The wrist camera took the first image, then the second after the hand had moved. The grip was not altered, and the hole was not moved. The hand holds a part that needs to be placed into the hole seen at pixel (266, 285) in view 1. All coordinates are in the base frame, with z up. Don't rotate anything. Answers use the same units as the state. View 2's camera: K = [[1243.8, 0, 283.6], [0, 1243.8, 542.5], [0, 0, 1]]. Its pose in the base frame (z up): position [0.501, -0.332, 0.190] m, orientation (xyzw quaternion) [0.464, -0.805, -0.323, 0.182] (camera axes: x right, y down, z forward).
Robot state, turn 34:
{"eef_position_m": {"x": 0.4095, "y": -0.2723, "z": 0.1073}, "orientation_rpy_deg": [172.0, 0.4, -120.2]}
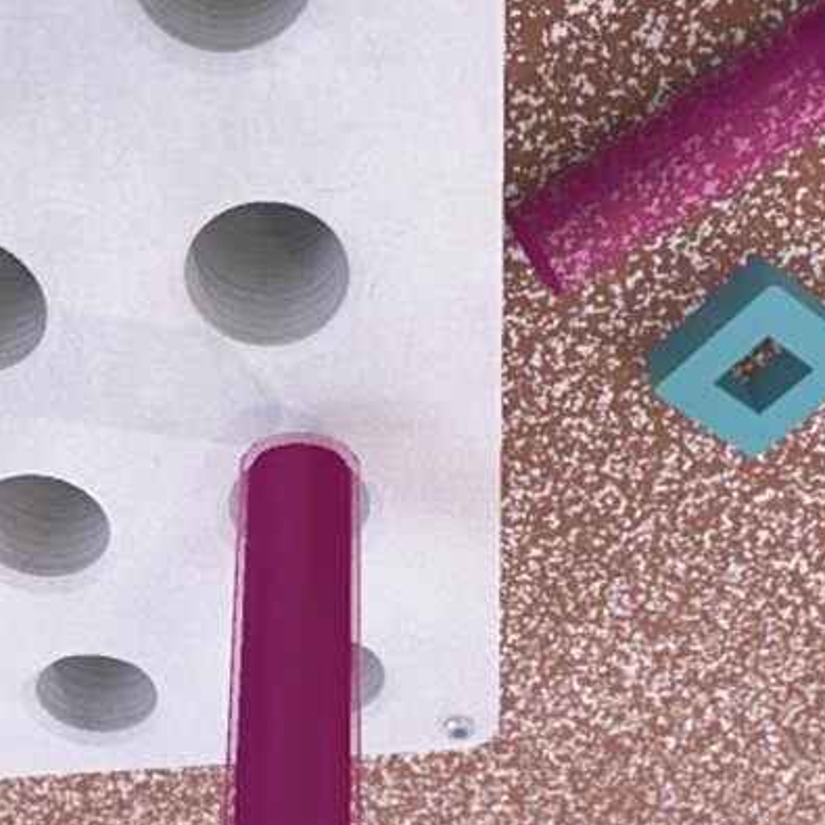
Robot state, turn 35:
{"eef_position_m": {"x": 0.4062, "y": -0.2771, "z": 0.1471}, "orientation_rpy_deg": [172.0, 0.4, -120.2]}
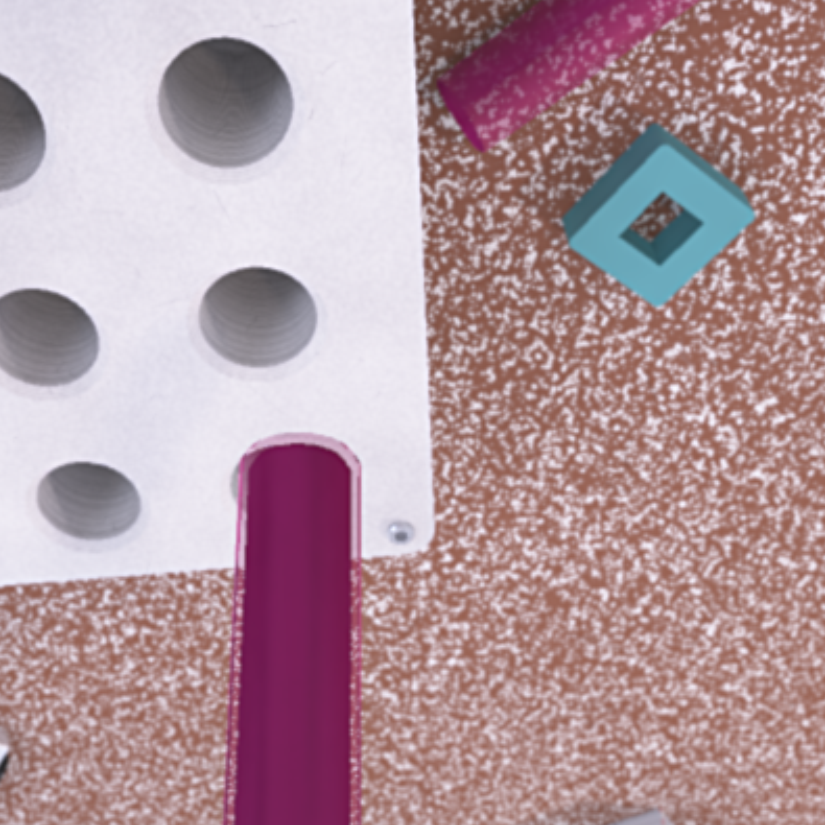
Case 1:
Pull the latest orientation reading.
[172.0, 0.4, -120.2]
